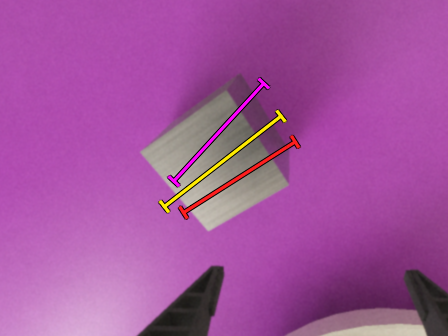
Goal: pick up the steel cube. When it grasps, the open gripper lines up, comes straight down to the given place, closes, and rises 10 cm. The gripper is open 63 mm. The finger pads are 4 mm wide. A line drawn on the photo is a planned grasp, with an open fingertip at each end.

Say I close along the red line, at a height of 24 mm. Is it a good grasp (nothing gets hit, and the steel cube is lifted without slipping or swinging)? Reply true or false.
true
